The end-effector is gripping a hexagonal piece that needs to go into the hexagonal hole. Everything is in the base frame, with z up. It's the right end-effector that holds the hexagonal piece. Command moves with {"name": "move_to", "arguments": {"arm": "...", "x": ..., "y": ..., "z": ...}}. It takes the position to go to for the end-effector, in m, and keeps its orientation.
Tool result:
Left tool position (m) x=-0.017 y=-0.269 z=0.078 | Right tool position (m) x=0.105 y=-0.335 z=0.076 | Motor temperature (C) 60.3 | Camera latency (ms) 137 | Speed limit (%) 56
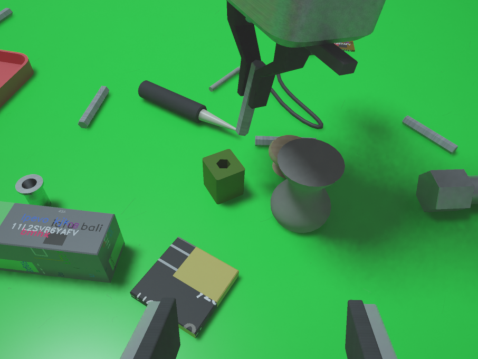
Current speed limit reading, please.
56%
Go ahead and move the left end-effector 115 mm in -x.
{"name": "move_to", "arguments": {"arm": "left", "x": -0.132, "y": -0.269, "z": 0.078}}
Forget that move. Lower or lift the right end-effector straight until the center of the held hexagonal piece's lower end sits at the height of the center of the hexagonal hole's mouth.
{"name": "move_to", "arguments": {"arm": "right", "x": 0.105, "y": -0.335, "z": 0.052}}
